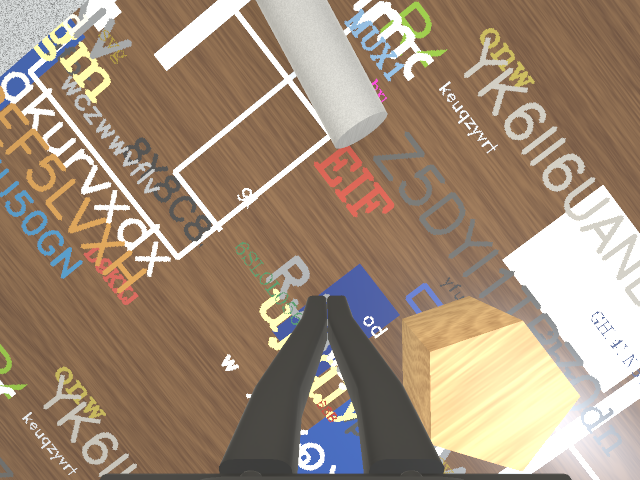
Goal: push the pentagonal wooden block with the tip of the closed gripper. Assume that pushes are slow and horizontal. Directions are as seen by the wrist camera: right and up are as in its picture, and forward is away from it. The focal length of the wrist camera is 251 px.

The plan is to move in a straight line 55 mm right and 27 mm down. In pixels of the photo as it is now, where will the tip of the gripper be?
(432, 360)

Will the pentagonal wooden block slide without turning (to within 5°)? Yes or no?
Yes
